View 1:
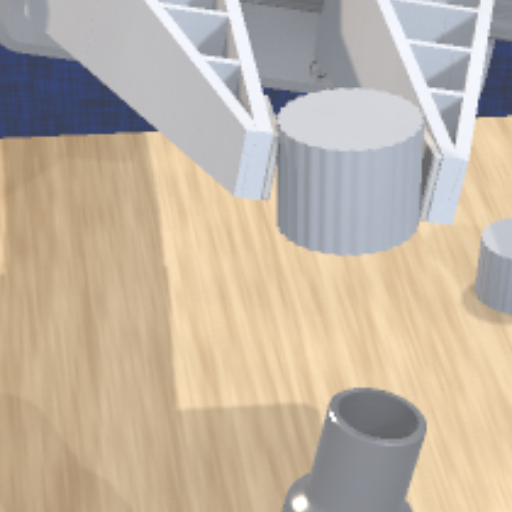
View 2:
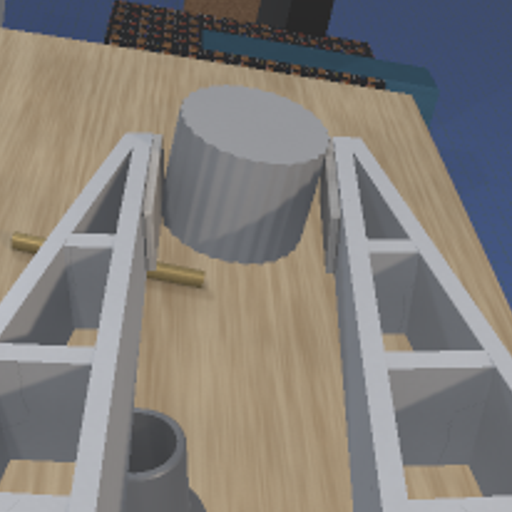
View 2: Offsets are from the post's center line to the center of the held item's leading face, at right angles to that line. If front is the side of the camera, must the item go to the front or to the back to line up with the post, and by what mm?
To the front, 7 mm.
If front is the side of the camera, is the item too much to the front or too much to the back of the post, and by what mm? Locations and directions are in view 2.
Too much to the back, 7 mm.
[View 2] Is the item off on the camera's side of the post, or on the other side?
the other side
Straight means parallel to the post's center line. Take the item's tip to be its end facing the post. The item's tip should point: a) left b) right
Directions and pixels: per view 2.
b
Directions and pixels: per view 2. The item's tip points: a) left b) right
a
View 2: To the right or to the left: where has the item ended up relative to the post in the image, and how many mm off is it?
To the right, 17 mm
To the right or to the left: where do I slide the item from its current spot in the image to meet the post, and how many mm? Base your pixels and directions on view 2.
To the left, 17 mm
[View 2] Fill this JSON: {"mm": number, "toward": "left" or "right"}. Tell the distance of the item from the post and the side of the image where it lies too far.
{"mm": 17, "toward": "right"}
